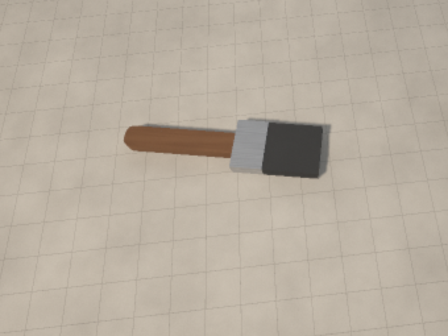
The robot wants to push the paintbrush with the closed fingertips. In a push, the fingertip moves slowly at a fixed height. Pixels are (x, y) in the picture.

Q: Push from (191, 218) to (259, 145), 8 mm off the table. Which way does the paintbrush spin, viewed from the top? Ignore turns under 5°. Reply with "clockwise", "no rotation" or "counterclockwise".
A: counterclockwise
